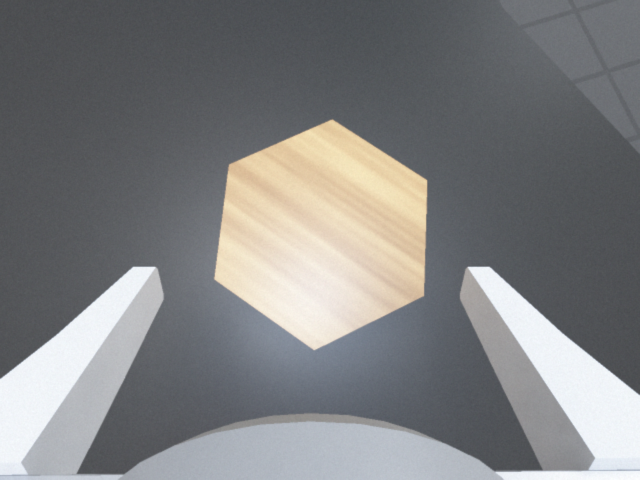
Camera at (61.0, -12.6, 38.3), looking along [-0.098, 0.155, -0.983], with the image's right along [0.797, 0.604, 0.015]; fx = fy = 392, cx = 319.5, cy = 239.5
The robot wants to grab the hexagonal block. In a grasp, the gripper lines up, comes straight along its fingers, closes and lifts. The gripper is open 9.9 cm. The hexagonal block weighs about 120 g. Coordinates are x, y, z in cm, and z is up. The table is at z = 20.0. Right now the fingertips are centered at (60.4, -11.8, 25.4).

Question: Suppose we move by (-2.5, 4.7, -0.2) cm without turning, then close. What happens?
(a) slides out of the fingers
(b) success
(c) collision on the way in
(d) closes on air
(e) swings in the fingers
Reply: d

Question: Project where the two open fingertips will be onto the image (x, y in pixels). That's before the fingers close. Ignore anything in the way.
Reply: (197, 132) and (474, 134)

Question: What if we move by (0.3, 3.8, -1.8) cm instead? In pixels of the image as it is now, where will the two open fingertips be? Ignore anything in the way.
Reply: (250, 210) and (504, 211)

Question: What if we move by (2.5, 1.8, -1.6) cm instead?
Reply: (261, 286) and (528, 285)

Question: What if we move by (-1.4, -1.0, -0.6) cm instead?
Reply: (115, 281) and (404, 281)

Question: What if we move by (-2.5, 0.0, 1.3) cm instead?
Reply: (80, 228) and (410, 228)
